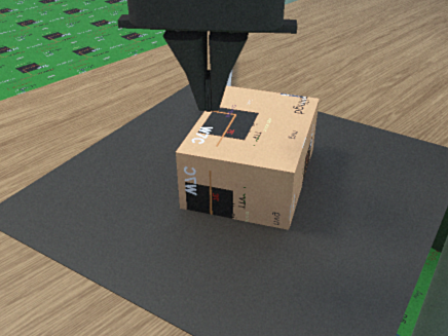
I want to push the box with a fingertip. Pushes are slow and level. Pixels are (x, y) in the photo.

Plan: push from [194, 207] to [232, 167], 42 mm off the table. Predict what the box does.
It slides along with almost no turn.
